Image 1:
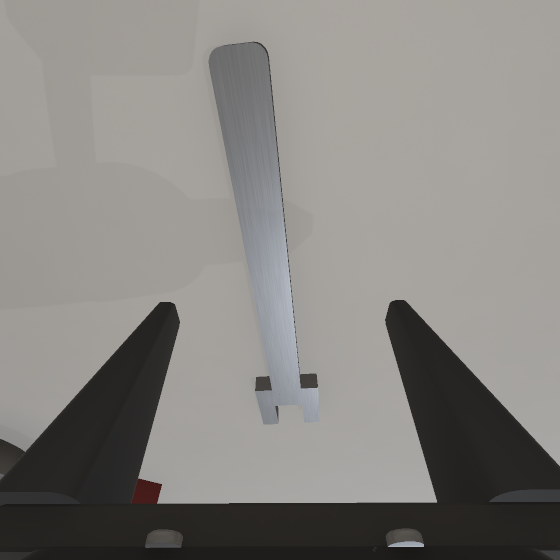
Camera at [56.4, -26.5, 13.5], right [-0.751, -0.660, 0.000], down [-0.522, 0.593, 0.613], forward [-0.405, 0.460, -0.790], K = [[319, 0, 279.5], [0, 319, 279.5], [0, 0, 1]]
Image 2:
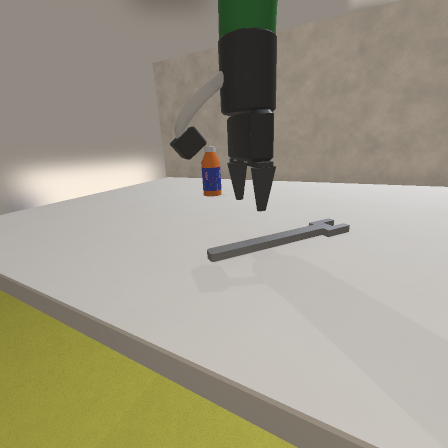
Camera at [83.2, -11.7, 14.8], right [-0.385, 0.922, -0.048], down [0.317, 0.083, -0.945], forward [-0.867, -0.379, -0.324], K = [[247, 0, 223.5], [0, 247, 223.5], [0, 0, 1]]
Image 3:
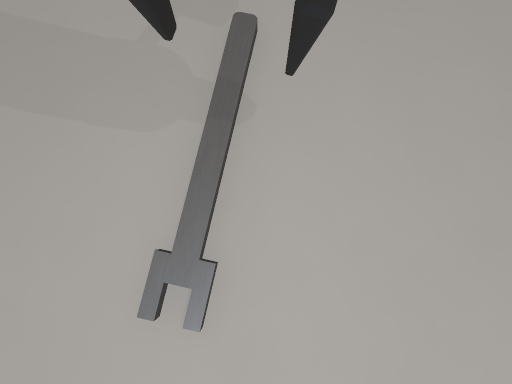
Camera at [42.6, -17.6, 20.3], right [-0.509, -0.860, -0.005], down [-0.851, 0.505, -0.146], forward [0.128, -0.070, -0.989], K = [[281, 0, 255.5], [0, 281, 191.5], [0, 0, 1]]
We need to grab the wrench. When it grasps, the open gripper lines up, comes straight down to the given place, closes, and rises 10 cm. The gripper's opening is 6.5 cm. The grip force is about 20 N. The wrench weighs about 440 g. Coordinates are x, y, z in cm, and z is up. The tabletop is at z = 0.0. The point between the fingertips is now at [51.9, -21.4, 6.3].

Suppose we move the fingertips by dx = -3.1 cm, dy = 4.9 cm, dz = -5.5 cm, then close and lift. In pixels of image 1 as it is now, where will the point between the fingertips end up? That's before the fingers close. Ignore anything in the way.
[265, 319]

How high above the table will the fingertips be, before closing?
0.8 cm

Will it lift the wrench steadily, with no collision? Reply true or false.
true

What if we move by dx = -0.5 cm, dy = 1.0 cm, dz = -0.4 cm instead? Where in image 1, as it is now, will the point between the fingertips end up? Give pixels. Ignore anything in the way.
[273, 327]

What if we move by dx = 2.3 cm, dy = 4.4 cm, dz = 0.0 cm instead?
[147, 350]
